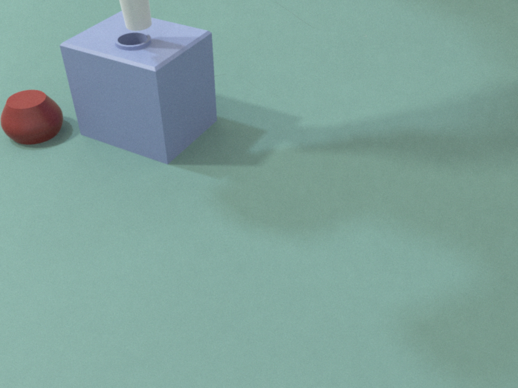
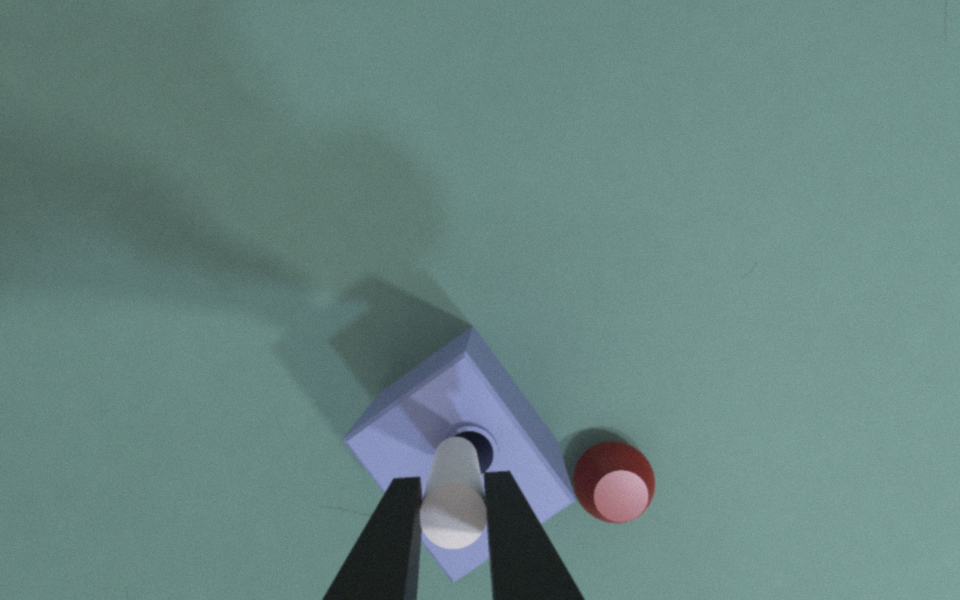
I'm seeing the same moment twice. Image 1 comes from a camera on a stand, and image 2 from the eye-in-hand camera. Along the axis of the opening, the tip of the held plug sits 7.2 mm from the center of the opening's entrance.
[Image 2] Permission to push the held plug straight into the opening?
Not yet. Tilt the held plug's tail end 3° left and 4° away from the camera, pivoting on its tip. Move the held plug 3.8 mm right and 1.1 mm away from the camera. Then slide it straight in.
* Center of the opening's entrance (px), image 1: (132, 38)
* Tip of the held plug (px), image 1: (138, 24)
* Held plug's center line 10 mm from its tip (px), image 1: (135, 4)
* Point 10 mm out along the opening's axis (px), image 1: (129, 18)
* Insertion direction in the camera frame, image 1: [0.00, 0.77, 0.63]
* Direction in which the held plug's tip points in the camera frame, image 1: [0.03, 0.72, 0.69]
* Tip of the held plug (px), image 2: (455, 458)
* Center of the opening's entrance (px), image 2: (469, 454)
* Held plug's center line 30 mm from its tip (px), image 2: (453, 502)
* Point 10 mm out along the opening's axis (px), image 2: (467, 467)
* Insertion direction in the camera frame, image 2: [0.03, -0.10, 0.99]
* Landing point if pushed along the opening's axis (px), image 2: (457, 448)
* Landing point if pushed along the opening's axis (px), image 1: (140, 38)
